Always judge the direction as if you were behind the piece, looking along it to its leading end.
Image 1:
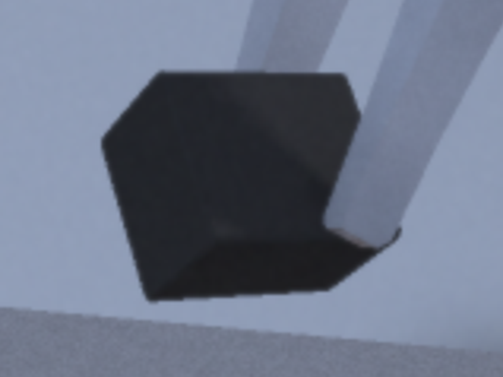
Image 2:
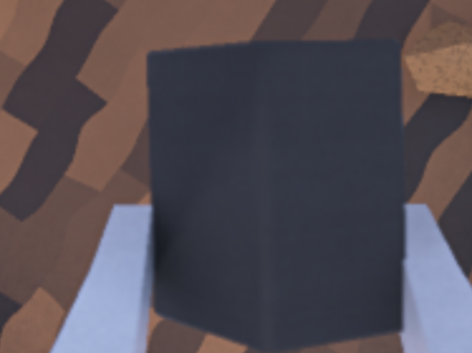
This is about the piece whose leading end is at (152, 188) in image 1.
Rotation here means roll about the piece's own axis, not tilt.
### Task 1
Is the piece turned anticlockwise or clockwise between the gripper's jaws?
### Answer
clockwise

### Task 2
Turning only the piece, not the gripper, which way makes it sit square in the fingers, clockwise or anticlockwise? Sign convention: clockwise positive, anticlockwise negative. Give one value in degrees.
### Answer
-30
